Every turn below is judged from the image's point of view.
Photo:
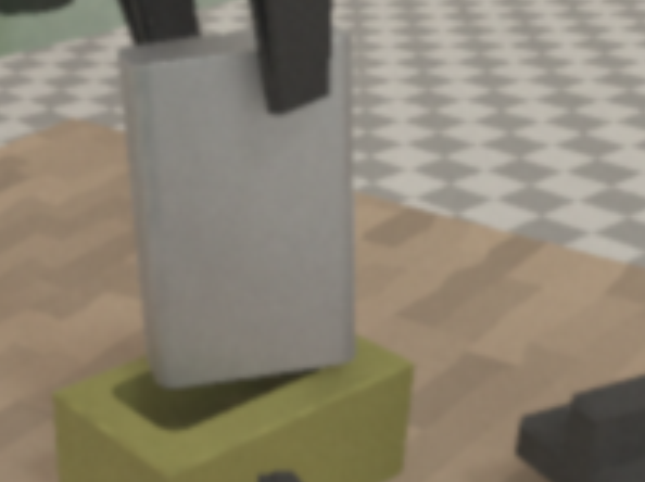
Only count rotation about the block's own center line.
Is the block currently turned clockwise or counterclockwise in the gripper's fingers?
Clockwise
